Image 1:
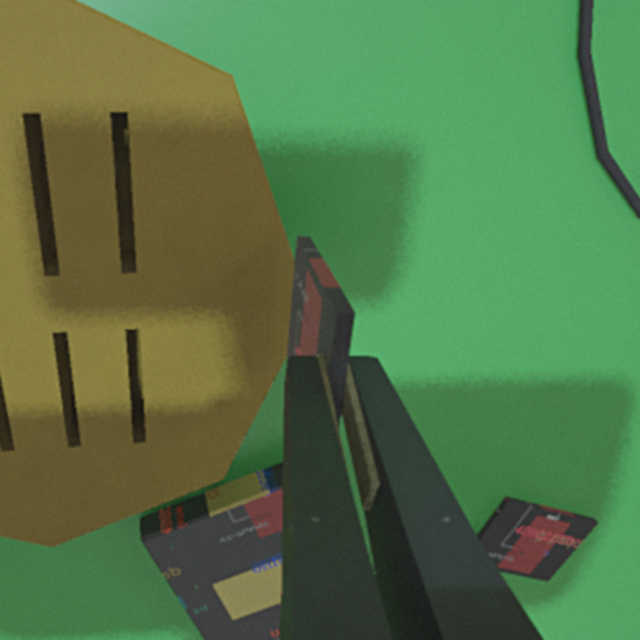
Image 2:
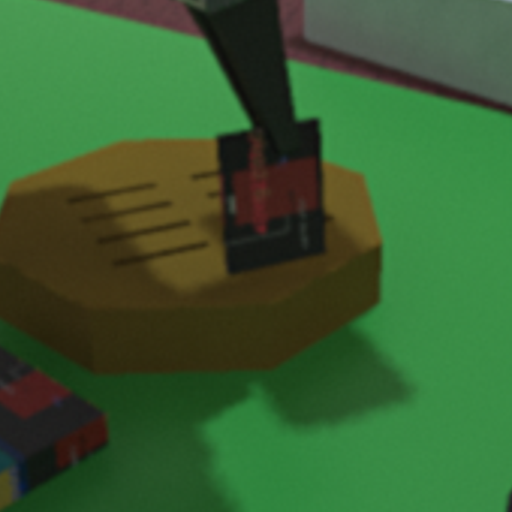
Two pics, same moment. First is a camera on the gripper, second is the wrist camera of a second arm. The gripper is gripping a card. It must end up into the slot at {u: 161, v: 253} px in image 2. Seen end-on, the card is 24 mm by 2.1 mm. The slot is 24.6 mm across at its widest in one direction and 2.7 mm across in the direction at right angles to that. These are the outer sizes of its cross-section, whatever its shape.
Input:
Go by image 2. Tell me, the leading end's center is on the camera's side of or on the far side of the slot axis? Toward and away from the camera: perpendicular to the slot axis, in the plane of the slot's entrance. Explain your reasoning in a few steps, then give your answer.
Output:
Image 2: leading end at (276, 263), slot at (161, 253)
Image 1: leading end at (297, 307), slot at (136, 389)
Let g be the gap along the axis, d the offset away from image 2's camera, and s the offset to the right in image 2
s ≈ 26.7 mm
In image 2 it looks -3.6 mm out along the axis: 0.88 g + 0.47 d - 0.03 s = -3.6
In image 1 it looks 27.3 mm across the axis (right is positive): -0.94 d + 0.35 s = 27.3
Solving: g = 7.0 mm, d = -19.1 mm
So: camera's side

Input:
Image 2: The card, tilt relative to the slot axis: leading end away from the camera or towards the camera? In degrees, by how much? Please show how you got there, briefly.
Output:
If it were straight, the card would be seen about 61° from end-on
It's seen about 67° from end-on
Its back end leans 67 - 61 = 6° away from the camera, so its leading end points towards the camera
So: 6° towards

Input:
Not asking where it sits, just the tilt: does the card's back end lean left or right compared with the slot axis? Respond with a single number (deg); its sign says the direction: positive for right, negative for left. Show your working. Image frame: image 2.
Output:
Leading end at (276, 263)
20 mm back along its center line: (272, 179)
If it were straight, that would be at (276, 182)
The difference has a component of 3.9 px left
At about 4.58 px/mm, that's 3.9 / 4.58 = 0.9 mm
Its back end leans asin(0.9 / 20) = 3° that way, so its leading end points right
So: -3

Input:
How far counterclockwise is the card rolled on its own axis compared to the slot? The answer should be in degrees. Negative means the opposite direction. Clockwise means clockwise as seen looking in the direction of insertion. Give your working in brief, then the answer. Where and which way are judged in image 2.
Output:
Across its leading end, its midline runs from (227, 274) to (324, 252)
Matched to the slot, that would run from (227, 274) to (324, 252)
So it's rolled about 0°
So: 0
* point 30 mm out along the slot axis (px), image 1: (139, 489)
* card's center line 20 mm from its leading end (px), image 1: (317, 361)
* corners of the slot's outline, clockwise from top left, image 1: (125, 329), (140, 328), (146, 442), (133, 443)
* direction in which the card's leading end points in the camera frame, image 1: [0.00, -0.51, 0.86]
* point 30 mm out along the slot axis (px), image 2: (155, 138)
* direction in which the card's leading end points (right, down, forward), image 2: [0.05, 0.94, 0.34]
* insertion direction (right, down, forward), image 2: [0.00, 0.90, 0.43]
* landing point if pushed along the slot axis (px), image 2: (276, 290)
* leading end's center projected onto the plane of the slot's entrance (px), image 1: (287, 293)
